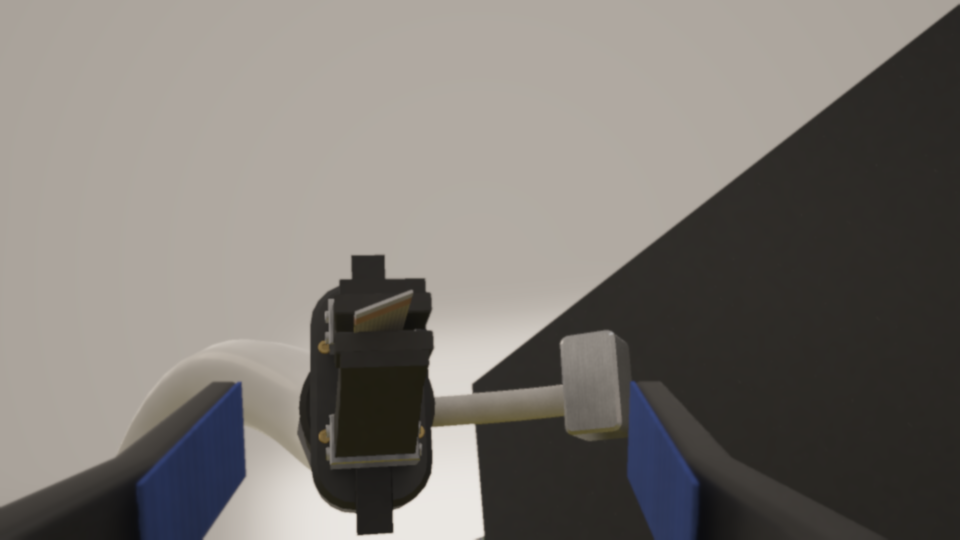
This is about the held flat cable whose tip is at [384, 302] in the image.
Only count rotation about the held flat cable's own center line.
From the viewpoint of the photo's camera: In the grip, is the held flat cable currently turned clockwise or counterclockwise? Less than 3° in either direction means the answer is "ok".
Counterclockwise
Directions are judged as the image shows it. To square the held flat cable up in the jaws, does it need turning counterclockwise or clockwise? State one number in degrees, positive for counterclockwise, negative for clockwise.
-21
